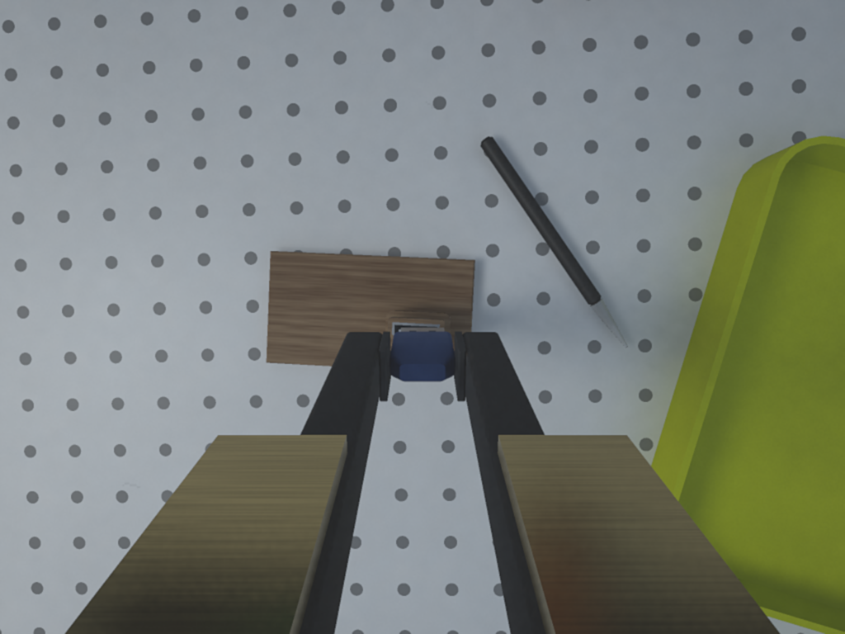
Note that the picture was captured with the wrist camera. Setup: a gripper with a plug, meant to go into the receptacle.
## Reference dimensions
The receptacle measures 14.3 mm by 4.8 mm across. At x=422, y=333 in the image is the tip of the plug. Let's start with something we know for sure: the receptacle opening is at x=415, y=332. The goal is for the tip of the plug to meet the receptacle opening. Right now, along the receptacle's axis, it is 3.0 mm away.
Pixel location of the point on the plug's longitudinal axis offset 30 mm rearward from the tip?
x=422, y=365
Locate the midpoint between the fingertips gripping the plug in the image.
x=422, y=354
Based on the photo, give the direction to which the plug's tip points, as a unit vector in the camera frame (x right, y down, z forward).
[0.00, -0.26, 0.97]
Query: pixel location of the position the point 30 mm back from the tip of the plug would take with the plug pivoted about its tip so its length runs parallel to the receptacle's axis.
x=416, y=341
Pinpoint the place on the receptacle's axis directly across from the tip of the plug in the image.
x=414, y=333
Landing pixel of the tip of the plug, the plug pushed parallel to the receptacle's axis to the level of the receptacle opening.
x=423, y=333
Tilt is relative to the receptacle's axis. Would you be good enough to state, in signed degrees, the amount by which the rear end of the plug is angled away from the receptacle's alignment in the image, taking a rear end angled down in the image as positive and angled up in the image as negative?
+13°
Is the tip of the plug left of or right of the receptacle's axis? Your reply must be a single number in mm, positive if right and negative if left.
2.5
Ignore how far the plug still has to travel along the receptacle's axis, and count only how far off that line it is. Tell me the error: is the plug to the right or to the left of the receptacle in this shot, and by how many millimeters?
To the right, 2.5 millimeters
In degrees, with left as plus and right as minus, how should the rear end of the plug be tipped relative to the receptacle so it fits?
+3°
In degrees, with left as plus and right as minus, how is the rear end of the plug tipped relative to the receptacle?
-3°
